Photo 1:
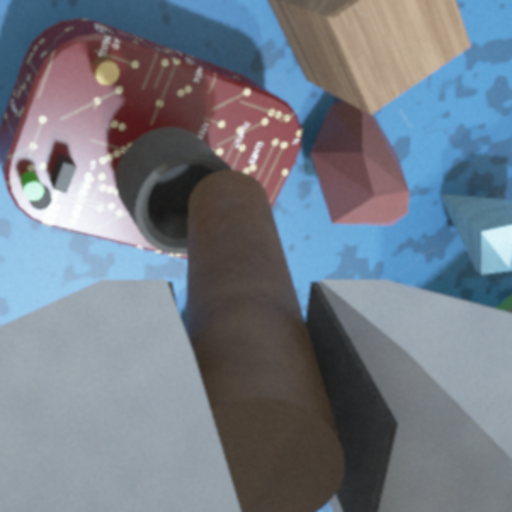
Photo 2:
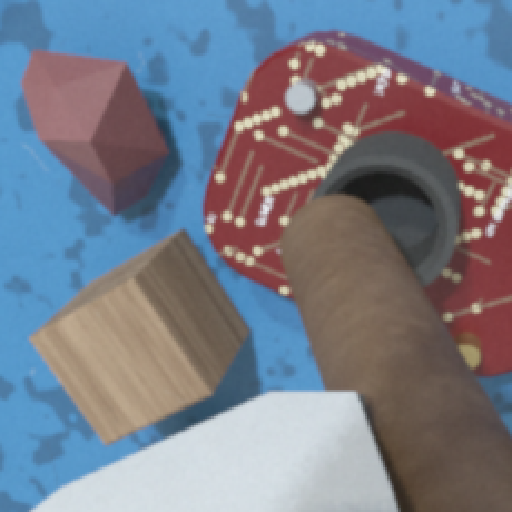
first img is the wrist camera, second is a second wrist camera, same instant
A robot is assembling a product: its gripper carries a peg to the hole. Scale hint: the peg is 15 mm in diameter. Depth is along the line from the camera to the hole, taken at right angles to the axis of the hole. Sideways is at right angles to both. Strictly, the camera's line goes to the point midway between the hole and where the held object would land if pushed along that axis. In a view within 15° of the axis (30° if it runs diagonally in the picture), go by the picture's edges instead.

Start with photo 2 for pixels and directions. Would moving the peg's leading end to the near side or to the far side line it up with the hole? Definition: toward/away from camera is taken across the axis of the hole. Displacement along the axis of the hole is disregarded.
near side
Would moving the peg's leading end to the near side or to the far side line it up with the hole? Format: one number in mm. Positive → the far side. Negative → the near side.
-3.2
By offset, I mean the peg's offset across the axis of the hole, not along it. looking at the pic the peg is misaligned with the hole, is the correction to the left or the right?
to the right
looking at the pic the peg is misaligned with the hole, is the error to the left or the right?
to the left
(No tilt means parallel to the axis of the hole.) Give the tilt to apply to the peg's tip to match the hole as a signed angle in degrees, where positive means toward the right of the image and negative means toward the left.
+21.0°
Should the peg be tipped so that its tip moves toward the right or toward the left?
Its tip should move toward the right.
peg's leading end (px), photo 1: (228, 207)
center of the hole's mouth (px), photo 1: (189, 205)
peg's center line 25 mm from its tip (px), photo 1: (235, 262)
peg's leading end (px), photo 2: (332, 245)
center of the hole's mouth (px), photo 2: (380, 229)
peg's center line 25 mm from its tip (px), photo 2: (373, 333)
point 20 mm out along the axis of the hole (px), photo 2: (361, 278)
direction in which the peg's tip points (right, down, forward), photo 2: [-0.13, -0.48, 0.87]
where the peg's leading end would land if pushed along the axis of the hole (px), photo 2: (338, 233)
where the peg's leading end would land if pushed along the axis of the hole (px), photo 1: (218, 197)
